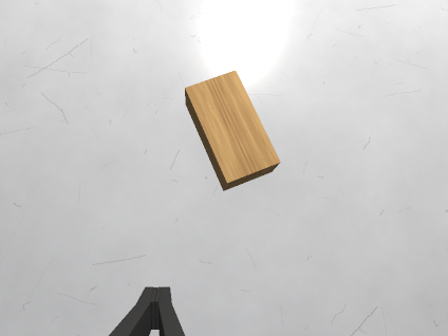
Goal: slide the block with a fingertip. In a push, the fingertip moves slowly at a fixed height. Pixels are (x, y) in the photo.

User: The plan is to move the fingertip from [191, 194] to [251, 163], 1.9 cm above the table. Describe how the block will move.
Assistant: It slides, and turns counterclockwise by about 35° (seen from above).
